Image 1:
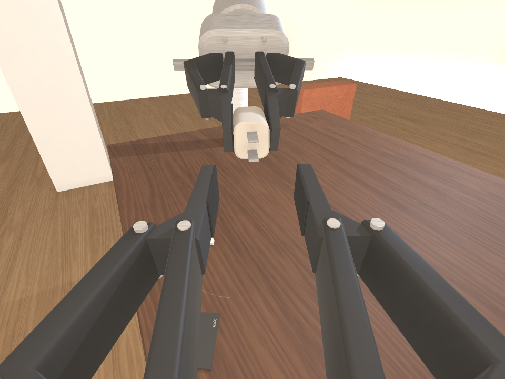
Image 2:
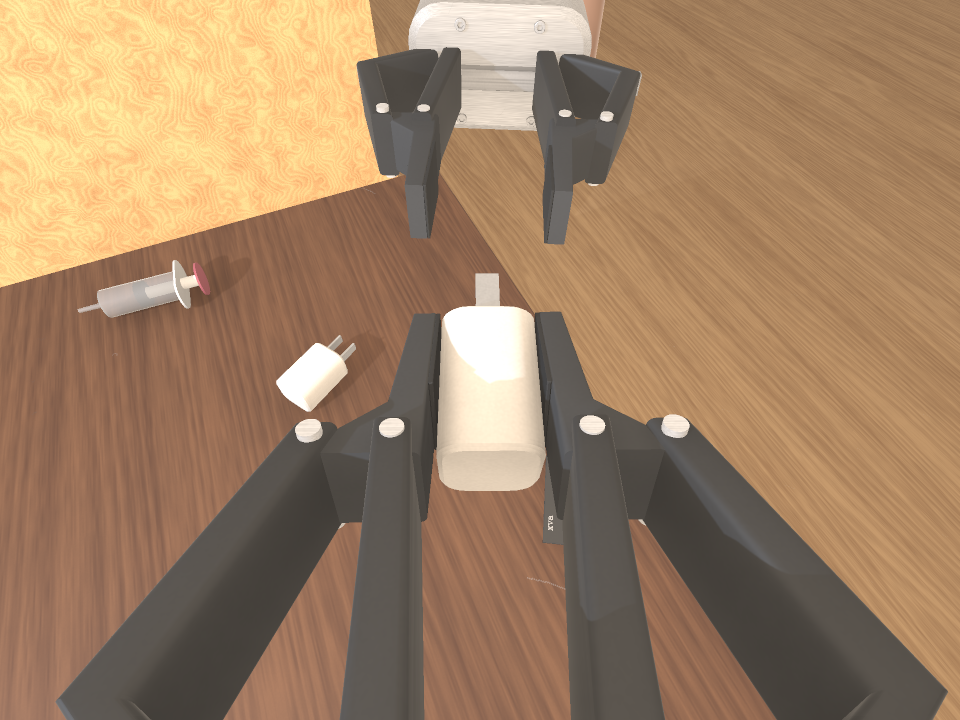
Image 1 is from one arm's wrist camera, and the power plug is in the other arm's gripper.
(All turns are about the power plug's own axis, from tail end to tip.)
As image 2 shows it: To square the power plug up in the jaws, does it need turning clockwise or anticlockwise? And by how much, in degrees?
Anticlockwise, 1°
